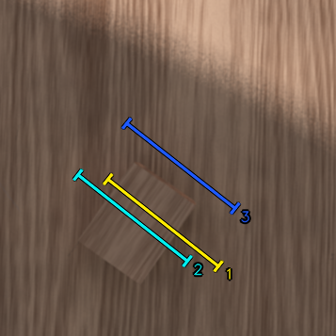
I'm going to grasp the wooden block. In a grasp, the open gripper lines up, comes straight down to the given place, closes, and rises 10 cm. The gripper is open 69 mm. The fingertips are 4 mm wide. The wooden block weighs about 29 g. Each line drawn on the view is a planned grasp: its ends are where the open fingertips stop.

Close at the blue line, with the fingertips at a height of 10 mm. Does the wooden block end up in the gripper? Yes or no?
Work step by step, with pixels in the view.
Open fingertips: (126, 123) and (235, 208)
Way in: clear.
Between the pads: nothing. They close 8 mm to the side of it.
Answer: No
